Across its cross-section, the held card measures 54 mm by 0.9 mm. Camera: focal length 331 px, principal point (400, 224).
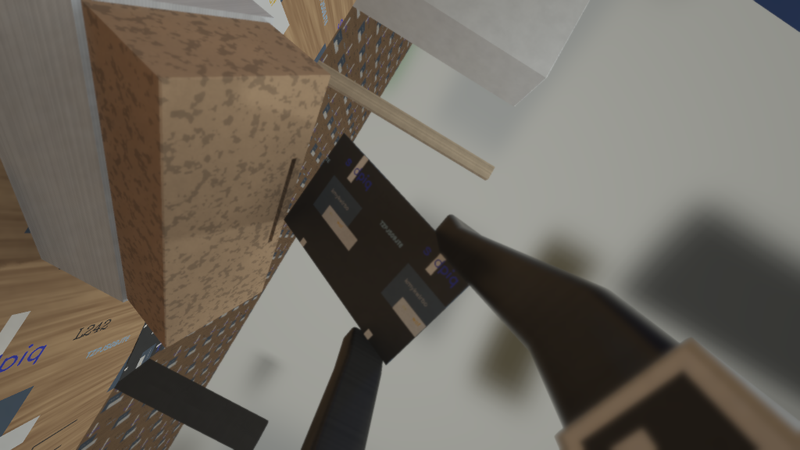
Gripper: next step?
Tilt the held card's tail end 7 degrees toward the top of the picture and 9 degrees to the far side, pivoting on its leading end. Turn it 20 degrees counterclockwise, as seen from its tail end. Move the held card 19 mm toward the bottom of the picture. Then slide it straight in.
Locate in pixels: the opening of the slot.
(280, 204)
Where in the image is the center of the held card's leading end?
(312, 178)
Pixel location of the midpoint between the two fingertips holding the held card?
(407, 292)
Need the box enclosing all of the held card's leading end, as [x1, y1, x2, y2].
[284, 135, 343, 217]
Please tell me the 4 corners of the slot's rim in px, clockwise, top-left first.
(291, 159), (296, 157), (271, 241), (267, 243)
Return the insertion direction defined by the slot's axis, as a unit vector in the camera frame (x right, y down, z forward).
[-0.72, -0.66, 0.21]
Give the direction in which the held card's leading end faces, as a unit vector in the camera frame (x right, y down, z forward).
[-0.61, -0.70, 0.37]
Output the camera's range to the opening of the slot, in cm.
16.5 cm
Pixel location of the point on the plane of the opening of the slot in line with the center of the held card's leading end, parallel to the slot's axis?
(310, 177)
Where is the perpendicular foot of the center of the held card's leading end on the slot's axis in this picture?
(282, 206)
